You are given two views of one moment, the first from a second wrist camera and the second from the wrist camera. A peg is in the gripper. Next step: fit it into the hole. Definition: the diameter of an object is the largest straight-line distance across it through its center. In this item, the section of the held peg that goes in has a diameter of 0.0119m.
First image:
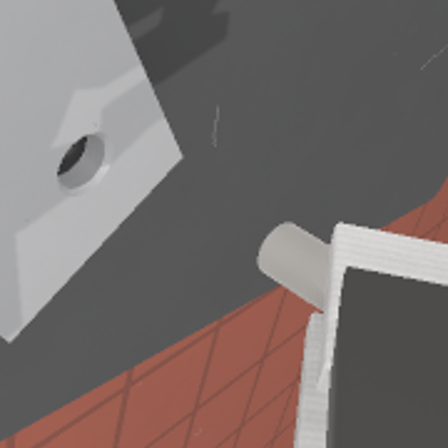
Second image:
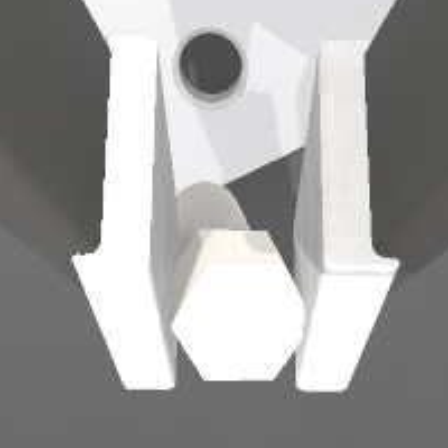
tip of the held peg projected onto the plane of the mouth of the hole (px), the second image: (212, 123)
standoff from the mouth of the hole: 44 mm
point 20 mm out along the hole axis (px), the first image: (157, 212)
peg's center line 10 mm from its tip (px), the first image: (313, 270)
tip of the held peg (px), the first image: (278, 248)
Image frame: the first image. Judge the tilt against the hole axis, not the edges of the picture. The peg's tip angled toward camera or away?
away
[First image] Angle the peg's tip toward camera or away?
toward
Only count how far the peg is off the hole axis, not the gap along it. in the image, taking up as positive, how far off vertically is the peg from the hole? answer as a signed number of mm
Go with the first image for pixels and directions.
+8 mm
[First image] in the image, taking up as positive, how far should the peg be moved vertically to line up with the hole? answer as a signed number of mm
-8 mm
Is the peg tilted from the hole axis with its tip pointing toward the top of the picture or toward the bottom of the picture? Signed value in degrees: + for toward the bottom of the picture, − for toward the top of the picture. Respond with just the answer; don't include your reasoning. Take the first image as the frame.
+1
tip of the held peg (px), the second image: (205, 218)
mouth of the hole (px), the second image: (210, 70)
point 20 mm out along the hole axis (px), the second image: (207, 105)
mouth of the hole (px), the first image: (86, 164)
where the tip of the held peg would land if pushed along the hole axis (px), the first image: (121, 146)
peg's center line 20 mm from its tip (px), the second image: (221, 263)
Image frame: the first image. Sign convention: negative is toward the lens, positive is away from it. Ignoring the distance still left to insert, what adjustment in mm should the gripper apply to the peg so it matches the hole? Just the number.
-7
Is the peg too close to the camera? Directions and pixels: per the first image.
No.
